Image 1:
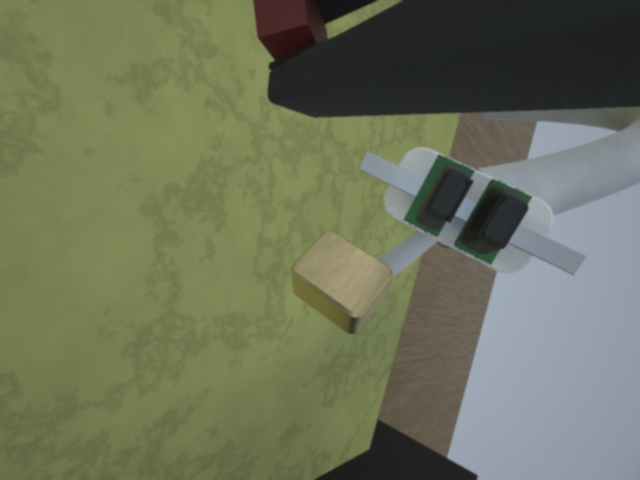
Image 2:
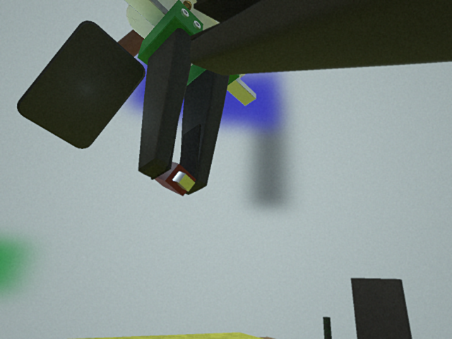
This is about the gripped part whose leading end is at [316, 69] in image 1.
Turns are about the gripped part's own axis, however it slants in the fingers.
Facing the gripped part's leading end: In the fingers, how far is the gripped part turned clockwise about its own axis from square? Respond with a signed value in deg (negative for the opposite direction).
13.4
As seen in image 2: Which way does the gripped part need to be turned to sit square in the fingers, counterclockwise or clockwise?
counterclockwise
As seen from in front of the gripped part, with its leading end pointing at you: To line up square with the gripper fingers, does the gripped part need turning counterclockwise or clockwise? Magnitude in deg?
counterclockwise, 13.4°
